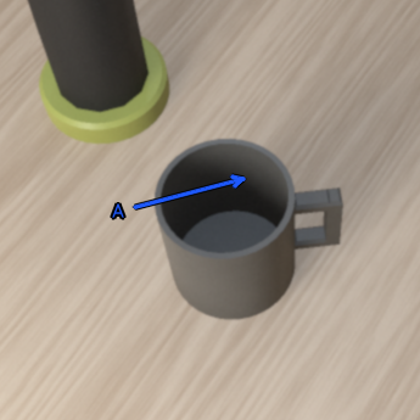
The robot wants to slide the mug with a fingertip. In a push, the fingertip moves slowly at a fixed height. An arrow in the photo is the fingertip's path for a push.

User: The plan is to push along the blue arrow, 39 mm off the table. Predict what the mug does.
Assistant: It slides, and turns clockwise by about 40° (seen from above).

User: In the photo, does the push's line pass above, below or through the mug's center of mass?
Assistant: Above it

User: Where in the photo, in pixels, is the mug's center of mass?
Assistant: (239, 235)

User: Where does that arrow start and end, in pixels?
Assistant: From (135, 207) to (242, 178)
